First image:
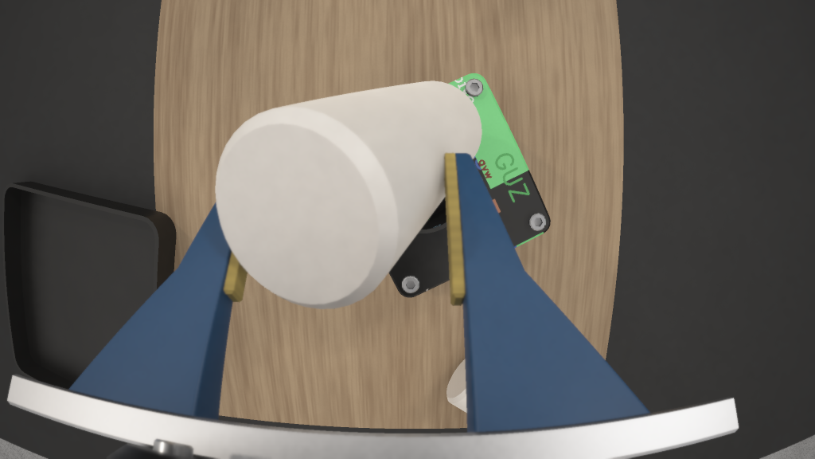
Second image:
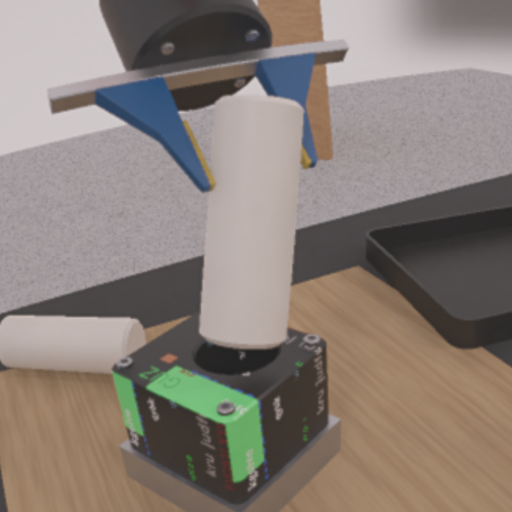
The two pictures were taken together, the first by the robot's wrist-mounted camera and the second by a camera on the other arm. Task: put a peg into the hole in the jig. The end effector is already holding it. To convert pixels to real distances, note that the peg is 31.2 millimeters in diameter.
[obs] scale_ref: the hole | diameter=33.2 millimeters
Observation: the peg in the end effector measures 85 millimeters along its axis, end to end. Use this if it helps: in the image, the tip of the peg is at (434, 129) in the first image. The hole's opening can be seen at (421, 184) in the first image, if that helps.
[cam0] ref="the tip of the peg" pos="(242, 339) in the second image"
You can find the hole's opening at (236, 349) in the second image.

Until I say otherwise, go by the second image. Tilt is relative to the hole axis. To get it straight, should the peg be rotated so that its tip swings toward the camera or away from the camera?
Away from the camera

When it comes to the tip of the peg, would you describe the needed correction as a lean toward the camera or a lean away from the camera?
Away

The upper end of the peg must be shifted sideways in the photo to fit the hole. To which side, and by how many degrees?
Left, 11.1°

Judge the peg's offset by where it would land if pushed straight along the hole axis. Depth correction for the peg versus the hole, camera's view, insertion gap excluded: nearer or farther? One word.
farther
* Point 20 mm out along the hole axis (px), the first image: (422, 186)
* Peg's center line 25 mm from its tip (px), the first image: (411, 142)
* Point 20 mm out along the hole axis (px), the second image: (231, 305)
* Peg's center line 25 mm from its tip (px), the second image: (247, 270)
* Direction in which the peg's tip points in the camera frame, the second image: [-0.07, 0.98, 0.17]
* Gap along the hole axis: 15.2 mm
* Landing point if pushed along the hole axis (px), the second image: (246, 374)
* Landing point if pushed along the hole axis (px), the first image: (432, 132)

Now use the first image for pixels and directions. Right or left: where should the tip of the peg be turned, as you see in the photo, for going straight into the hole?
left

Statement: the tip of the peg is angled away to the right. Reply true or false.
true
